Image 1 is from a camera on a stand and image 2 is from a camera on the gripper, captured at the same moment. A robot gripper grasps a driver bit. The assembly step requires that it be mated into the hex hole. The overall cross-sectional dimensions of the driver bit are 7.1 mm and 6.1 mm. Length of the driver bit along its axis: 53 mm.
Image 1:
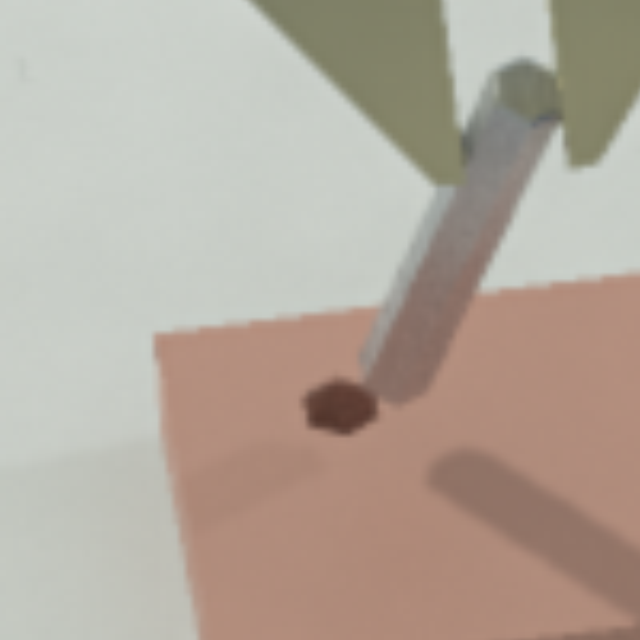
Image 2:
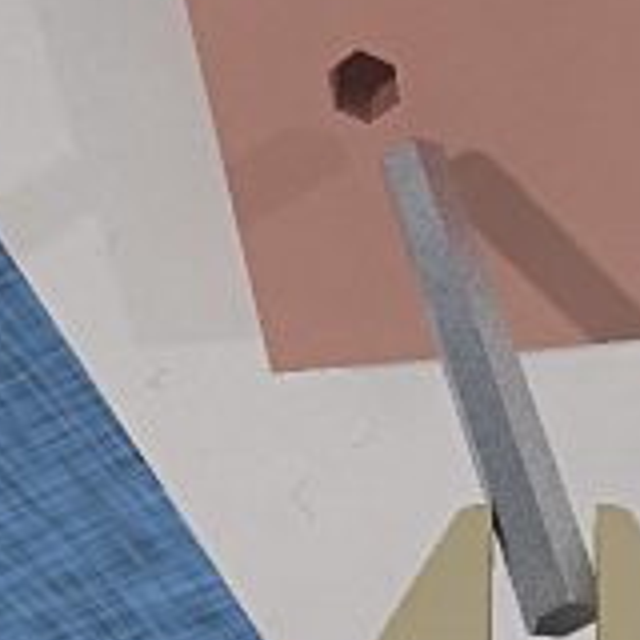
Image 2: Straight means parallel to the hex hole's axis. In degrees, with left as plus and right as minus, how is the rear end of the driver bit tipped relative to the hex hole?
-15°
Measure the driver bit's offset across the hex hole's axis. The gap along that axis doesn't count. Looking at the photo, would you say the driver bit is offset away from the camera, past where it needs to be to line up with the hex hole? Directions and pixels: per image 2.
Yes
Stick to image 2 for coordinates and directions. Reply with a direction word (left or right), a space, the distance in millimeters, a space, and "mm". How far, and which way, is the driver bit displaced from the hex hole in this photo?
right 4.9 mm
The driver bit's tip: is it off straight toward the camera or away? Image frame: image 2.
Toward, by 18°.
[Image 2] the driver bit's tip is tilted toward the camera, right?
yes
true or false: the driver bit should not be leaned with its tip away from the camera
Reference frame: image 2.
false
